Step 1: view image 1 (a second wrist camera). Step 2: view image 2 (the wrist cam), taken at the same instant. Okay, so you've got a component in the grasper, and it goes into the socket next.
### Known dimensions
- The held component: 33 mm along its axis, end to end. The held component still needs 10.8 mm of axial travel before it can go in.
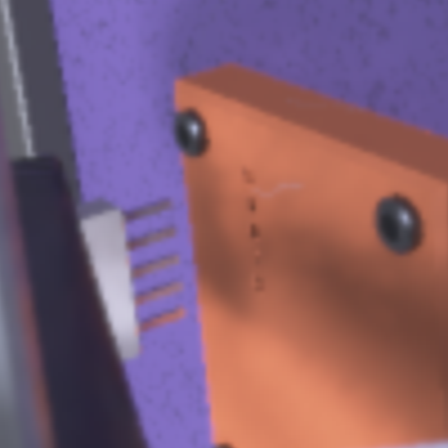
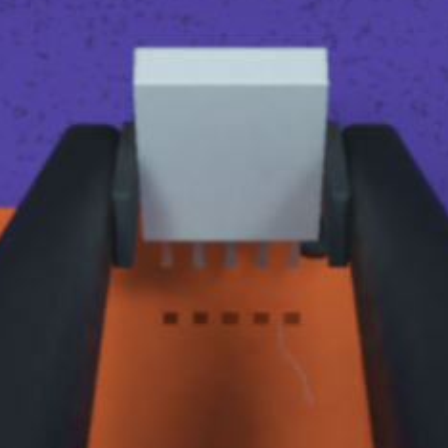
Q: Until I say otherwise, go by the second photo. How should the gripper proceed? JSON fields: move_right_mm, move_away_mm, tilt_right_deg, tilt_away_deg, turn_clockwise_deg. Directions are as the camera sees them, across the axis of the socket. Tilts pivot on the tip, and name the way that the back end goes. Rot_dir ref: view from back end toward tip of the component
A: {"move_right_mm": 0.0, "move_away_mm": 0.0, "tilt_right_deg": 0, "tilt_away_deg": 0, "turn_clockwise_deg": 0}
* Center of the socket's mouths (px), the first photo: (253, 231)
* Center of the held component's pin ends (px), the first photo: (177, 257)
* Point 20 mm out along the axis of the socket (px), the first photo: (108, 280)
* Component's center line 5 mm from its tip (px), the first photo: (140, 269)
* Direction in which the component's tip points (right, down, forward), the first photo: [0.88, -0.26, 0.39]
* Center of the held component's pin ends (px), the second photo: (230, 263)
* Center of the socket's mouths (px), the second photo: (230, 317)
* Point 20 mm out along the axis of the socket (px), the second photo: (230, 213)
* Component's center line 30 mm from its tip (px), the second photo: (230, 87)
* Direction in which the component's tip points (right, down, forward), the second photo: [0.00, 0.70, 0.72]
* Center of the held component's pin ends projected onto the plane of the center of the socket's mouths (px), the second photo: (230, 317)
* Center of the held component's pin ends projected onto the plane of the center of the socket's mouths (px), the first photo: (253, 231)
